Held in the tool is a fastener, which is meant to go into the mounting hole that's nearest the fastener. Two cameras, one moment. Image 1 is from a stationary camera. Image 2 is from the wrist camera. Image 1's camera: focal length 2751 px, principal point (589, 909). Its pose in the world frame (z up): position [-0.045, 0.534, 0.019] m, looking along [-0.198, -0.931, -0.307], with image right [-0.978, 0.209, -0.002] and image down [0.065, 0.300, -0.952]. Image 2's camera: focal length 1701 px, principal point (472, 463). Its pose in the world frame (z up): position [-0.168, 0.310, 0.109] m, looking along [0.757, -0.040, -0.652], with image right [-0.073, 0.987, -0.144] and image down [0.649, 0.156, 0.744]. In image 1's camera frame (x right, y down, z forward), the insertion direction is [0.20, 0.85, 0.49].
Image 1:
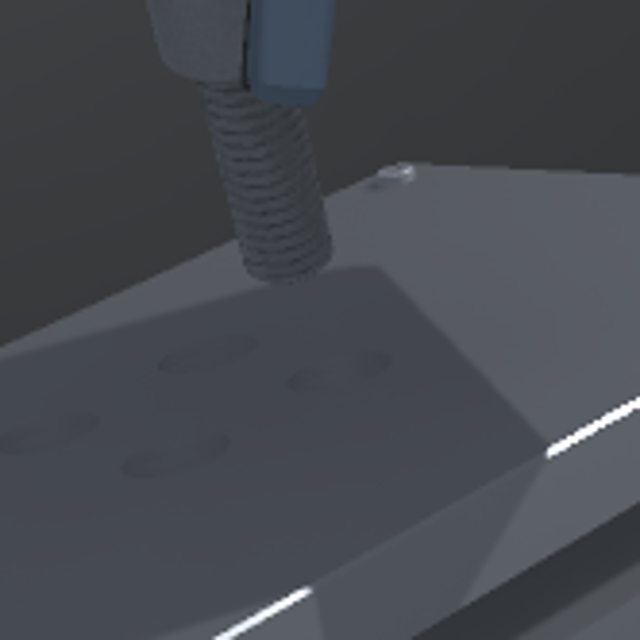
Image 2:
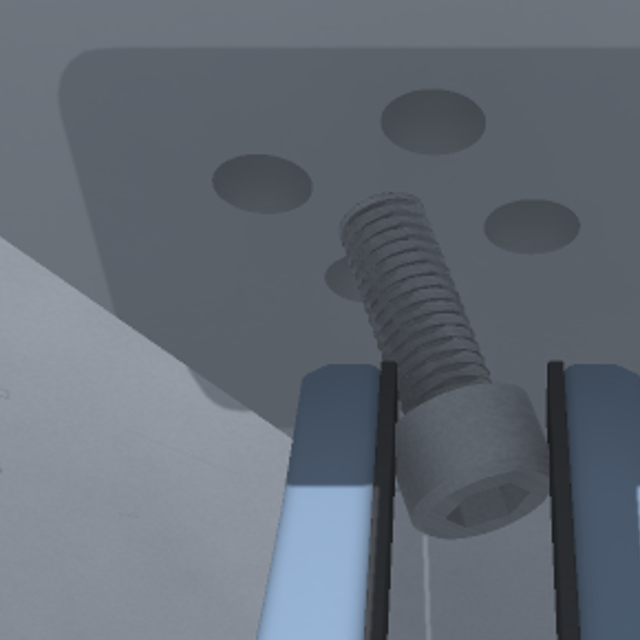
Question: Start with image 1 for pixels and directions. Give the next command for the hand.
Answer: Tilt the fastener's back end 19 deg away from the viewer, pivoting on its tip. Move the fastener 1.7 mm to the right and 4.3 mm toward the viewer. Then guide it straight in.
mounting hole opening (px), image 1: (339, 371)
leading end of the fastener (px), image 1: (289, 258)
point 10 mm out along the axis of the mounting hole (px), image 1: (310, 258)
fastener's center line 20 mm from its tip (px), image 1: (239, 49)
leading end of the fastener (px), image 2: (380, 218)
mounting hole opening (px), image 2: (433, 123)
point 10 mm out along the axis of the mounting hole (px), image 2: (431, 217)
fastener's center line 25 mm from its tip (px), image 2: (473, 466)
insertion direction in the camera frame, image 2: [0.00, -0.89, 0.45]
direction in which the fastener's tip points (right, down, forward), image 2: [-0.32, -0.85, 0.41]
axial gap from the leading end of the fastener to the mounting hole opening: 9.4 mm
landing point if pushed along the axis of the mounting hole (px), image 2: (383, 131)
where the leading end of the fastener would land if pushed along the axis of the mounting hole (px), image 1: (316, 361)
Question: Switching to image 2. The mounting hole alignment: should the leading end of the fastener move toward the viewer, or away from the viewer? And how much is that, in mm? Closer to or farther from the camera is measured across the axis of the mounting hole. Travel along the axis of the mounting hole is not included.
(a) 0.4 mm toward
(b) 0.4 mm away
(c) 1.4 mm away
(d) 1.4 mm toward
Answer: d
